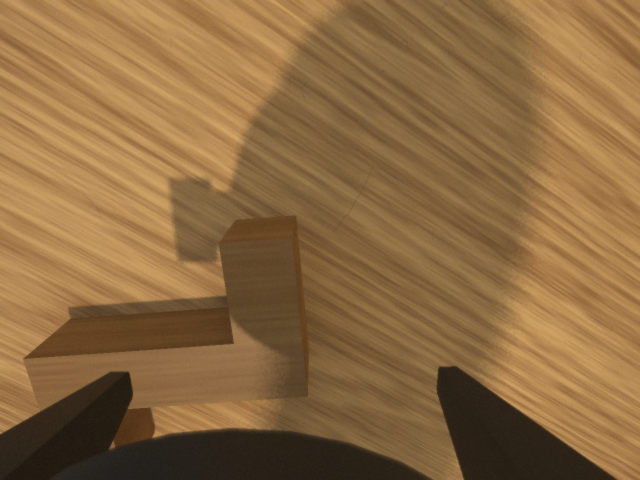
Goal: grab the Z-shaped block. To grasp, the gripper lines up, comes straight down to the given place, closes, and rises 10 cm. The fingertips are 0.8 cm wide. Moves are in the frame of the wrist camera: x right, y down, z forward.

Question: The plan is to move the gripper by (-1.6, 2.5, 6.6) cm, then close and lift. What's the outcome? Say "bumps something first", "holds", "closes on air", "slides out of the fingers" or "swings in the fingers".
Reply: bumps something first

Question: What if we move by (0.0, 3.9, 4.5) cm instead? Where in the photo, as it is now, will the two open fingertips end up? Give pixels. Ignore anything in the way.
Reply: (183, 444) and (404, 440)
